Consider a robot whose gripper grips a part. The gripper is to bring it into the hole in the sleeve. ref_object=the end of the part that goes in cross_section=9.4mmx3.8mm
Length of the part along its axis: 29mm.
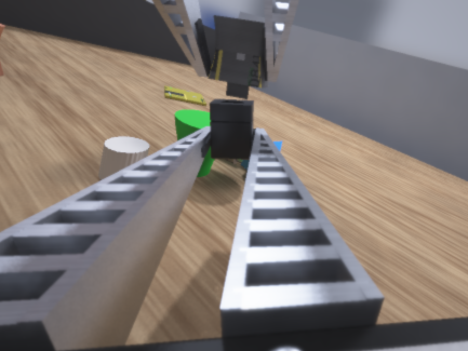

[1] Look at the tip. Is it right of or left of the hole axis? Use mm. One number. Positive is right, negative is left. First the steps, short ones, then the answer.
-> Tip at (238, 97), hole at (233, 101)
Gap along the axis ≈ 2.1 mm
Pushed straight in, it lands at (238, 102)
Its miss has a component of 5.0 px right
Scale that way ≈ 2.47 px/mm
Offset = 5.0 / 2.47 = 2.0 mm
Final answer: 2.0
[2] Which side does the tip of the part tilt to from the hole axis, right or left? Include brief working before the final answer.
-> Tip at (238, 97)
20 mm back along its center line: (243, 48)
If it were straight, that would be at (238, 47)
The difference has a component of 5.7 px right
At about 2.6 px/mm, that's 5.7 / 2.6 = 2.2 mm
Its tail end leans asin(2.2 / 20) = 6° that way, so its tip points left
Final answer: left
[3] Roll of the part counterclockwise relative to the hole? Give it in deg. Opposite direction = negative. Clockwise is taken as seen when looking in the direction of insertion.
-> -14
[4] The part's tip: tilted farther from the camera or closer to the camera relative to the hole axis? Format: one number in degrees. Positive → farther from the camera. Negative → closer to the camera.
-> -3
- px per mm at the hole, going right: 2.5
